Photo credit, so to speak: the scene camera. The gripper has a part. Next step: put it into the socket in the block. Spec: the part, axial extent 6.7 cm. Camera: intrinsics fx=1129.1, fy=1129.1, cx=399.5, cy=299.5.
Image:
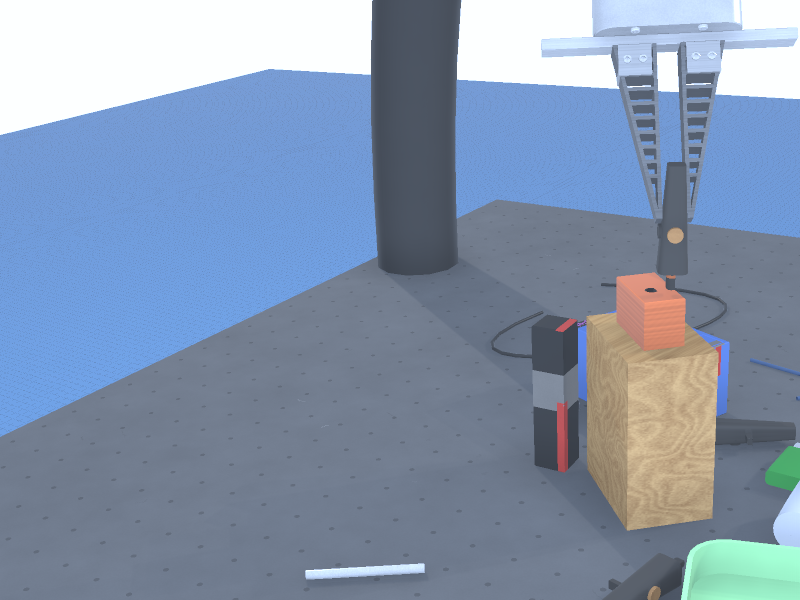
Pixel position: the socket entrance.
(651, 290)

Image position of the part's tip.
(671, 288)

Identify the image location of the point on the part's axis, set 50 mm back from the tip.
(675, 196)

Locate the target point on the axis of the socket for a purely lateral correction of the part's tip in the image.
(651, 285)

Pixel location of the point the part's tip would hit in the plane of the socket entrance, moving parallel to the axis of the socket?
(670, 293)

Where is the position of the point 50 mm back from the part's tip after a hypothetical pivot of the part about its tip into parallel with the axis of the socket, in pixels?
(673, 195)

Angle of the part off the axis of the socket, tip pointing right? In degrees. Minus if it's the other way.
-1

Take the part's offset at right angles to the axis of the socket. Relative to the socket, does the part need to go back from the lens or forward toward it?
Back from the lens, 4.7 mm.

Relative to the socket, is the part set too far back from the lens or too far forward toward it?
Too far forward toward the lens, 4.7 mm.

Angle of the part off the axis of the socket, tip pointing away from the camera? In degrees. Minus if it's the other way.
1

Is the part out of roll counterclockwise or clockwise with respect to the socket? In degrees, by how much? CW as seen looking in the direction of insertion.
Unclear from this view: somewhere between 21 degrees clockwise and 20 degrees counterclockwise. A closer look or another angle would help.

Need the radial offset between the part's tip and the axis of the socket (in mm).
11.0 mm
